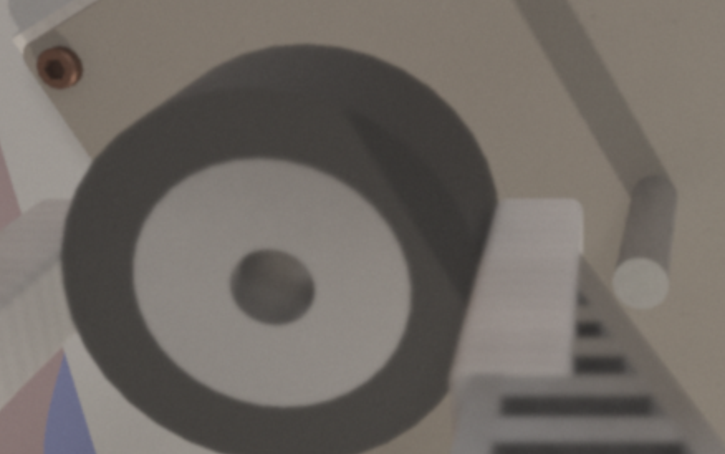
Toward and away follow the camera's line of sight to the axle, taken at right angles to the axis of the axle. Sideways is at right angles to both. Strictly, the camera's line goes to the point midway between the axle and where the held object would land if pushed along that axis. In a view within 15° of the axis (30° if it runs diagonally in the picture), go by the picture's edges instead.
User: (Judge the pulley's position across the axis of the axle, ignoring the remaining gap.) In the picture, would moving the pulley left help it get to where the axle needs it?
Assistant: No
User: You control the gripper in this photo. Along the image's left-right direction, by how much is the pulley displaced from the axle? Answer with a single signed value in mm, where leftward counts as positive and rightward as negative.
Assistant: +34.7 mm
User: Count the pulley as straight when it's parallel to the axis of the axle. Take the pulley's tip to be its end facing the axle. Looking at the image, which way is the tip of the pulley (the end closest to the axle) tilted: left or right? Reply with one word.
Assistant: left
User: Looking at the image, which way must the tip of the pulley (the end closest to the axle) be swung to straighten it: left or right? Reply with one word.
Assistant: right
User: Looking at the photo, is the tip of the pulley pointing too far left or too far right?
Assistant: It's pointing too far left.
